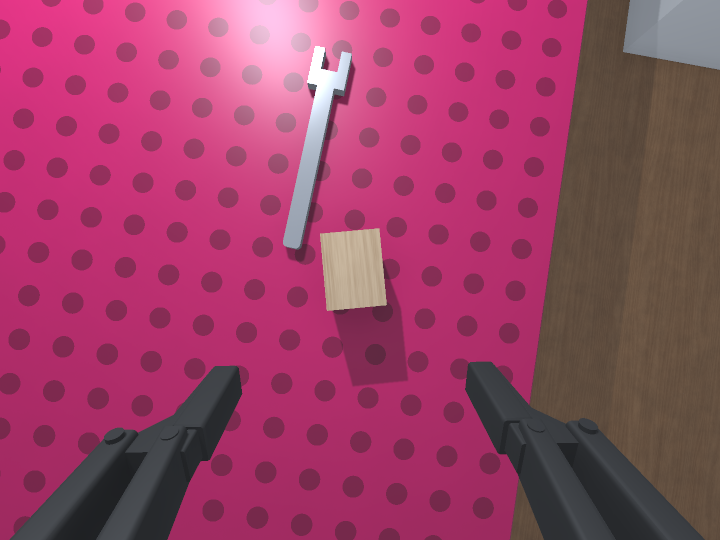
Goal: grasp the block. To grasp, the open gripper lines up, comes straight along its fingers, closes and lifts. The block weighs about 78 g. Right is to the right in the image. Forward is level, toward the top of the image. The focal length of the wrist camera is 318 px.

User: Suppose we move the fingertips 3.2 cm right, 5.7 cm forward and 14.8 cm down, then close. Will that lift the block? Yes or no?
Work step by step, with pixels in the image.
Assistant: Open fingertips: [340, 261] and [441, 260]
Their height above the table: 1.5 cm
Way in: a finger hits the block at [336, 283].
Answer: No

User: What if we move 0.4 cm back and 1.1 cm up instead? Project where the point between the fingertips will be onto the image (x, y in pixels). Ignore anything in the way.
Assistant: [354, 398]

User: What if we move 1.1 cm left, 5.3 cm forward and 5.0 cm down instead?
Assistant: [334, 254]

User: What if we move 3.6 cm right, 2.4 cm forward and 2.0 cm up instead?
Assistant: [461, 321]

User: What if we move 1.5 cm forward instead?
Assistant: [354, 340]
